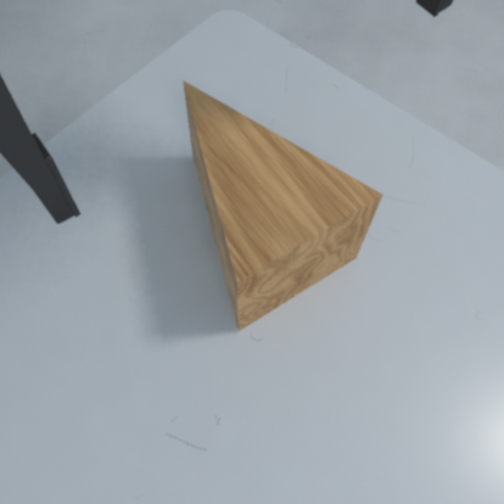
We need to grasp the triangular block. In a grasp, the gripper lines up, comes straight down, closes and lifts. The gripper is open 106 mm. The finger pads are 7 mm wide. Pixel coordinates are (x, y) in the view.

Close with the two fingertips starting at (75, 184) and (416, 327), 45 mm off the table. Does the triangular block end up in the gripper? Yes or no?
No
